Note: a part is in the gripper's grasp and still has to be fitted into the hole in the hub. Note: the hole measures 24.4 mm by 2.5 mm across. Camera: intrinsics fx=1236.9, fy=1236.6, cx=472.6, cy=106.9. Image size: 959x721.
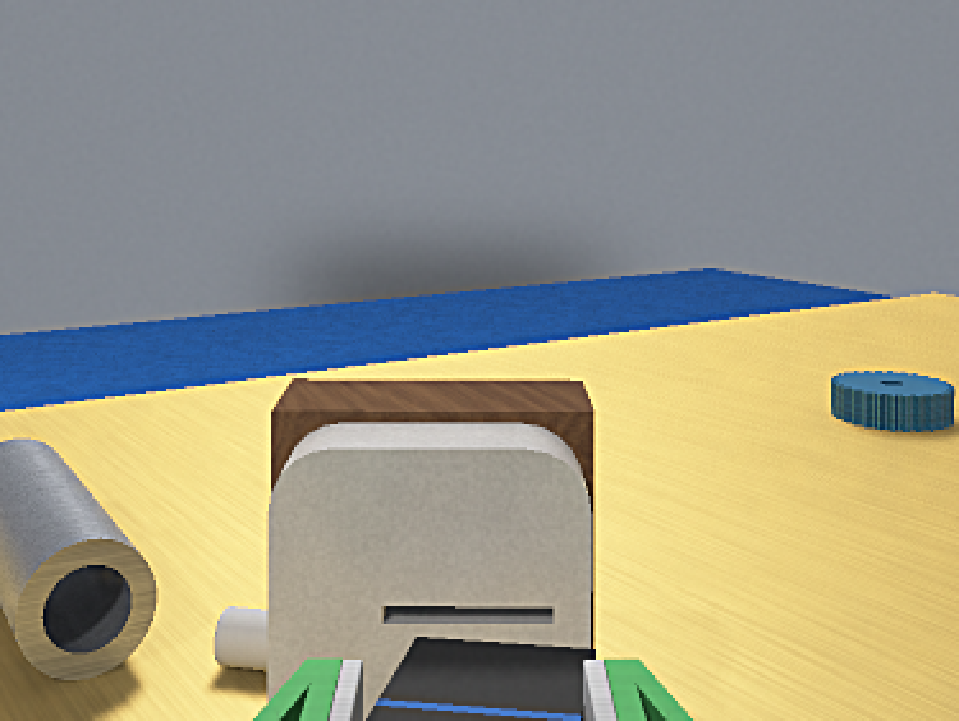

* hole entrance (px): (468, 615)
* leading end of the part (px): (504, 650)
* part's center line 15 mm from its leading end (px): (486, 696)
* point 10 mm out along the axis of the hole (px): (468, 645)
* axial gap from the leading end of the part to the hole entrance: 11.7 mm
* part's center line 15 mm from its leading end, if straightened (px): (508, 704)
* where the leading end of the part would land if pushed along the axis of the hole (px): (502, 614)

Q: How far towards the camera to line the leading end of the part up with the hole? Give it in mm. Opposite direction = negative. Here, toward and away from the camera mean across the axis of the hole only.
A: -0.1

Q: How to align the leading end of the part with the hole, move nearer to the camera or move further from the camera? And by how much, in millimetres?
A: further, 0.1 mm

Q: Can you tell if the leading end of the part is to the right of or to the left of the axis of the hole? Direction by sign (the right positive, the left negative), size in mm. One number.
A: 4.9

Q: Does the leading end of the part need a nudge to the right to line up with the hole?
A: no

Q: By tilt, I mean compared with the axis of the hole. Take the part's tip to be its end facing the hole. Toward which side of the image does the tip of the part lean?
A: Right

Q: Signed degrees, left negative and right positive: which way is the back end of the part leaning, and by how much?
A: -10°

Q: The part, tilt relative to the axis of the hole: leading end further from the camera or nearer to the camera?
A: further

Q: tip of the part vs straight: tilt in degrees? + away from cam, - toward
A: +4°
